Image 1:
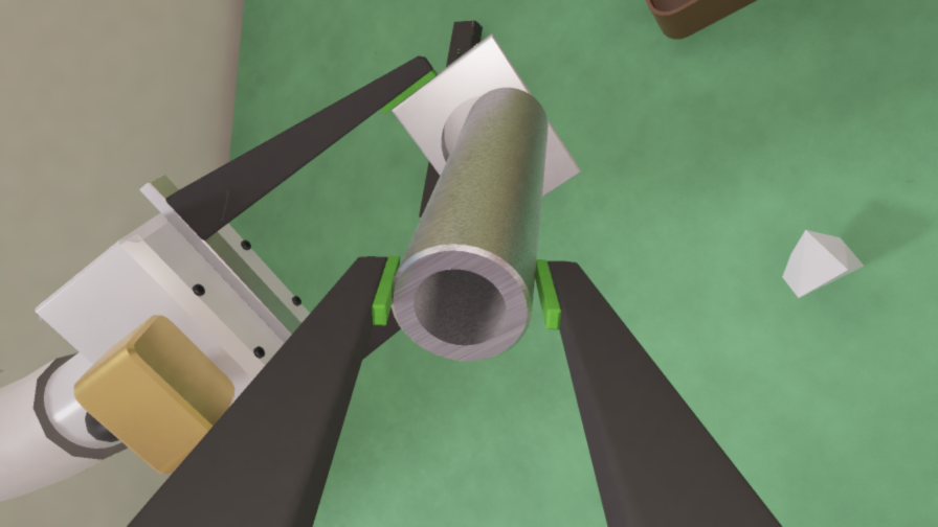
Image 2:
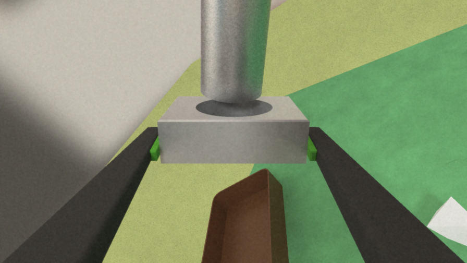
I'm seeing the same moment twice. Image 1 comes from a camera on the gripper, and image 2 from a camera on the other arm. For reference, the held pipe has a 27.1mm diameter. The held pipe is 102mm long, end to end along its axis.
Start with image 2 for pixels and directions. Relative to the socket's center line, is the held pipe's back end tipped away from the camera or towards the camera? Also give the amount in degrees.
towards, 10 deg
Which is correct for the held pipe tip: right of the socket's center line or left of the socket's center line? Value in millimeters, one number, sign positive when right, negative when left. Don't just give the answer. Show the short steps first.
Tip at (231, 90), socket at (234, 106)
Gap along the axis ≈ 5.0 mm
Pushed straight in, it lands at (231, 101)
Its miss has a component of 3.0 px left
Scale that way ≈ 2.29 px/mm
Offset = 3.0 / 2.29 = 1.3 mm
Answer: -1.3
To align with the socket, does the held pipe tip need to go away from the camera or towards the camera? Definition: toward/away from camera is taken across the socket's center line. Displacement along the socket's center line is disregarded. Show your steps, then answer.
Image 2: tip at (231, 90), socket at (234, 106)
Image 1: tip at (507, 128), socket at (488, 143)
Let g be the gap along the axis, d the offset away from image 2's camera, and s the offset to the right in image 2
s ≈ -1.3 mm
In image 2 it looks 6.9 mm out along the axis: 0.97 g + 0.24 d = 6.9
In image 1 it looks 6.1 mm across the axis (right is positive): 0.81 d + 0.59 s = 6.1
Solving: g = 5.0 mm, d = 8.5 mm
Answer: towards
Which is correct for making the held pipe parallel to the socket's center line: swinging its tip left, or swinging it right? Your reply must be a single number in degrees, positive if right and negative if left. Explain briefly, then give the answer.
Tip at (231, 90)
30 mm back along its center line: (234, 19)
If it were straight, that would be at (230, 18)
The difference has a component of 4.0 px right
At about 2.48 px/mm, that's 4.0 / 2.48 = 1.6 mm
Its back end leans asin(1.6 / 30) = 3° that way, so its tip points left
Answer: 3
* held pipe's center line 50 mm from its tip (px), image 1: (490, 192)
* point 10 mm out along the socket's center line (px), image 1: (488, 149)
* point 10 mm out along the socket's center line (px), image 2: (234, 82)
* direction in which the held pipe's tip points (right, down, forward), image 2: [-0.05, 0.87, 0.48]
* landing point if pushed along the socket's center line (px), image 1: (506, 125)
